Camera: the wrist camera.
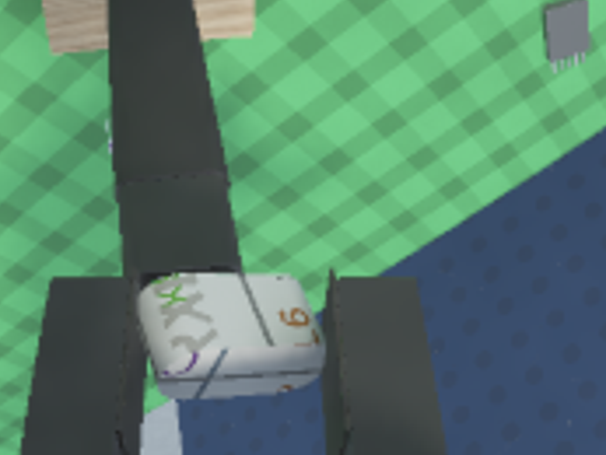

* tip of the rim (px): [184, 282]
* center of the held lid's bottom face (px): [219, 299]
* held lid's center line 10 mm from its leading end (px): [240, 352]
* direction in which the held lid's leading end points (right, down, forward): [-0.32, -0.71, 0.63]
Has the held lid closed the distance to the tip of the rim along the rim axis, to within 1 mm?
no
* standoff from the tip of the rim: 23.1 mm
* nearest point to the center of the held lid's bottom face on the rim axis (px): [197, 384]
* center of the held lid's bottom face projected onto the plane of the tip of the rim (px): [201, 192]
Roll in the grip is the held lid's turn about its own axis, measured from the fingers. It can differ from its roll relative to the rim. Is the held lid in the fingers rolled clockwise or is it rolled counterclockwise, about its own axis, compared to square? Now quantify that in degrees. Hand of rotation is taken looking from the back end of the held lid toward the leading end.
23 degrees clockwise
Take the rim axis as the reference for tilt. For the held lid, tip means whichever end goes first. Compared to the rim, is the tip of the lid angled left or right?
Left.
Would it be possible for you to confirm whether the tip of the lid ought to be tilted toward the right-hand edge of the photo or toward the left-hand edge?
It ought to be tilted toward the right-hand edge.
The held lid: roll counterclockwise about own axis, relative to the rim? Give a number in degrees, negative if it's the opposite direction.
-22
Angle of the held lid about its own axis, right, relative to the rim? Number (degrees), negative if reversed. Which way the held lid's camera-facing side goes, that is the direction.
22
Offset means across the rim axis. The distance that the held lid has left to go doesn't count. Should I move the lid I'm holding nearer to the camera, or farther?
I should move it farther.
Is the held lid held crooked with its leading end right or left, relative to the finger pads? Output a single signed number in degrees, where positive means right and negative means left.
-18
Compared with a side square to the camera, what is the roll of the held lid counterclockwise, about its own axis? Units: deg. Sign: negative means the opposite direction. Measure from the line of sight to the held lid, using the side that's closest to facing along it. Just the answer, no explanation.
-34
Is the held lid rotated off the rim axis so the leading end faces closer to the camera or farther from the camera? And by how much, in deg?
2 degrees closer
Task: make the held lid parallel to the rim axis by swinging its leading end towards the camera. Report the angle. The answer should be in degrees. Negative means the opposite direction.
-2
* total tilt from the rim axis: 10 degrees
